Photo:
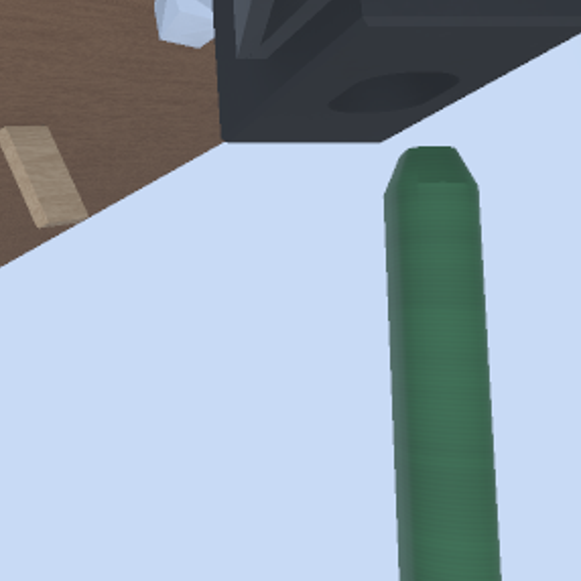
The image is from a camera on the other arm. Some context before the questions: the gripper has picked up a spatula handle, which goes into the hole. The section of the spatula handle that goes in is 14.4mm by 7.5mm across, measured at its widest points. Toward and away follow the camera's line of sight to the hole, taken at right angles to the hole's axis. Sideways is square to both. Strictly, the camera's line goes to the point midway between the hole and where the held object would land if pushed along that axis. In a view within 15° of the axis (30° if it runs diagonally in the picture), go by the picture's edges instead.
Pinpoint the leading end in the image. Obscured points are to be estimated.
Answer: [426, 152]
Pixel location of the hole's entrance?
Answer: [390, 93]
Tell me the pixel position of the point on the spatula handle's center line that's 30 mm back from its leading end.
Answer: [442, 460]
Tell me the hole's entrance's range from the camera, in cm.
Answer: 13.3 cm
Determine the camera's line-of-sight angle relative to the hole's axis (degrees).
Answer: 76.5 deg
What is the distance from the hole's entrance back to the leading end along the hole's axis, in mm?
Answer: 8 mm
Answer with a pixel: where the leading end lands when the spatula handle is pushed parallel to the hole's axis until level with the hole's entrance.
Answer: [418, 77]
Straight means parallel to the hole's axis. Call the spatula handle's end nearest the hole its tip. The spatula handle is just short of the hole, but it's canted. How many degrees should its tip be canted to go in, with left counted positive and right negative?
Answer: +3.1°
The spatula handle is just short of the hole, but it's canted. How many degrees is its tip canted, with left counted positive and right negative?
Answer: -3.1°
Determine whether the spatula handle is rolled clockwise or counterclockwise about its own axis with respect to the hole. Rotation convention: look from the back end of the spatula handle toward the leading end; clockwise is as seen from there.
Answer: Counterclockwise
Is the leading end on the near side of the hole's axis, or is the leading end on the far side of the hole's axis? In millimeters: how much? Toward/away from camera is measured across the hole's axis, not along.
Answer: Near side, 6 mm
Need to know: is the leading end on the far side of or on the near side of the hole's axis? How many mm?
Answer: Near side, 6 mm
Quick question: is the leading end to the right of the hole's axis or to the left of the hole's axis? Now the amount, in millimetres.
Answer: Right, 3 mm
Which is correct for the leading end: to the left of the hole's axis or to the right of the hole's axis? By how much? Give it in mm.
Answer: Right, 3 mm
